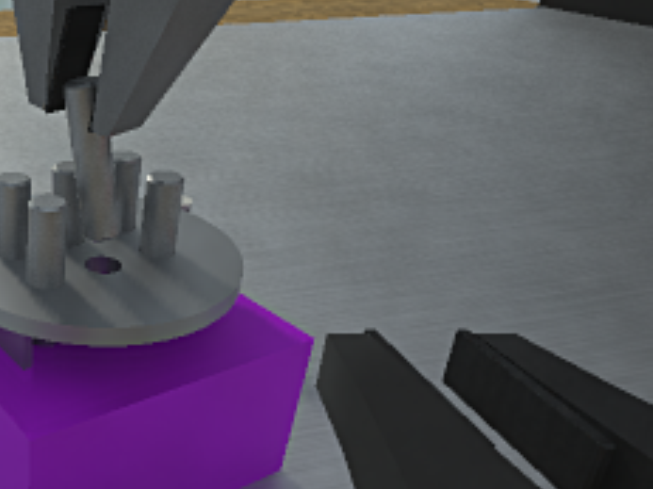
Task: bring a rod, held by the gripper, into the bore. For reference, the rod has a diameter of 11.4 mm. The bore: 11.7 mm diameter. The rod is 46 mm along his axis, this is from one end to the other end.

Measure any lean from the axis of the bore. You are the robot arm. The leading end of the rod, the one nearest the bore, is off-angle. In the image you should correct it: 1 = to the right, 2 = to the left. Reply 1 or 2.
2
